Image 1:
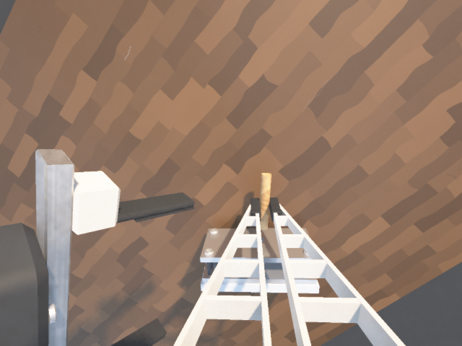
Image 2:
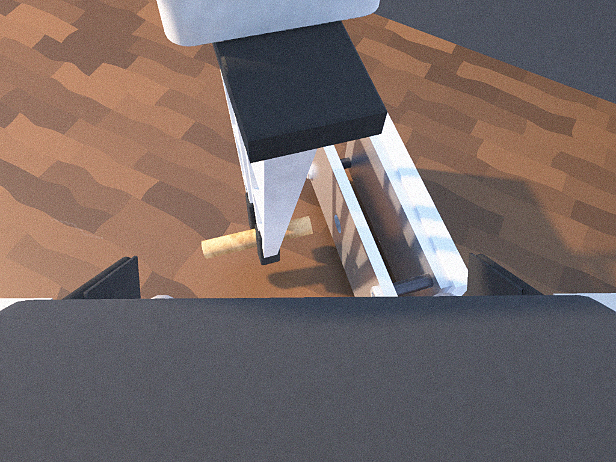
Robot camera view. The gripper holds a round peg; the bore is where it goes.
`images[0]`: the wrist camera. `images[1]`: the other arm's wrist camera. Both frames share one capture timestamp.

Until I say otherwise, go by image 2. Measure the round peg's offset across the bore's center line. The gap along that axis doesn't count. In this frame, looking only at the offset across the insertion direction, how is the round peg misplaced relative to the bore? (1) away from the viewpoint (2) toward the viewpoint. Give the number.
1
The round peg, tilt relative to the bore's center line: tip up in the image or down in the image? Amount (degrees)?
down, 1°
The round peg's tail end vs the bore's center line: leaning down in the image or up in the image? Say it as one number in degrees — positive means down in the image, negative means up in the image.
-1
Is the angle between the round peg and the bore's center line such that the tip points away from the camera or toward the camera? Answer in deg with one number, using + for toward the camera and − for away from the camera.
7
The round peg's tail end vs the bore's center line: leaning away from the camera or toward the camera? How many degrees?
away, 7°
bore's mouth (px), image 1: (259, 239)
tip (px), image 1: (262, 227)
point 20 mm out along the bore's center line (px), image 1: (258, 217)
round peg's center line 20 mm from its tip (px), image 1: (264, 203)
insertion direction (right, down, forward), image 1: [0.05, 0.95, 0.32]
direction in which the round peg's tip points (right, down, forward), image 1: [-0.03, 0.97, 0.24]
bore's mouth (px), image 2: (337, 223)
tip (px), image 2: (310, 224)
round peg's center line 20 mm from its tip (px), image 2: (261, 236)
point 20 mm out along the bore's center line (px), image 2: (289, 236)
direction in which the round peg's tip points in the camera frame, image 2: [0.97, -0.23, 0.06]
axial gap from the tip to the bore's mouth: 10 mm
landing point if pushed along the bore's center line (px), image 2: (335, 218)
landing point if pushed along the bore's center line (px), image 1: (263, 239)
